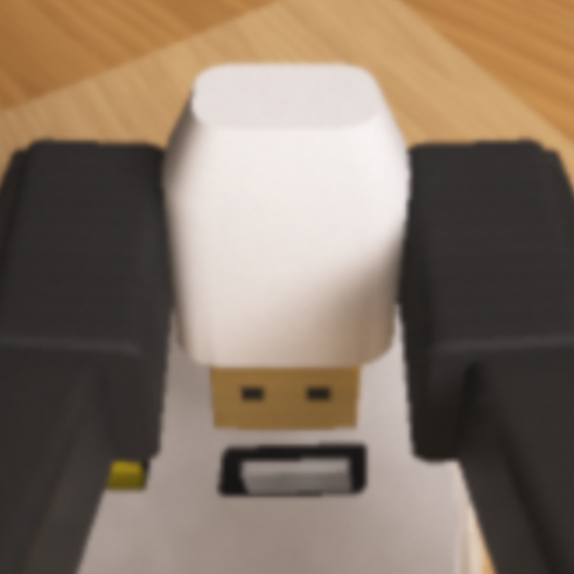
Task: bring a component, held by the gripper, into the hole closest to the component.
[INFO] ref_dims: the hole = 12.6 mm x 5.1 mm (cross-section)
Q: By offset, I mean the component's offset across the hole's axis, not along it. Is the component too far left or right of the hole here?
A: right
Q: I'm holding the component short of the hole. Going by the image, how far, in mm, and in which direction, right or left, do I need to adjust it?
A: 0.8 mm, left
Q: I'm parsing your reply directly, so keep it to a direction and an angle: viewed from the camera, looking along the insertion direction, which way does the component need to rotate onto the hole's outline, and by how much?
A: clockwise 4°
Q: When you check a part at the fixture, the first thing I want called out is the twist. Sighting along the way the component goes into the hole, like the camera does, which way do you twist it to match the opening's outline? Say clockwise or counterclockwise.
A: clockwise
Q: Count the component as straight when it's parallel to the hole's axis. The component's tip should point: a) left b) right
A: b
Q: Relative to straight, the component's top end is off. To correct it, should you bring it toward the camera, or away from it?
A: away
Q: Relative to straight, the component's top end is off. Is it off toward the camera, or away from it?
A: toward
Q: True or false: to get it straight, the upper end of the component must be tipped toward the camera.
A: False
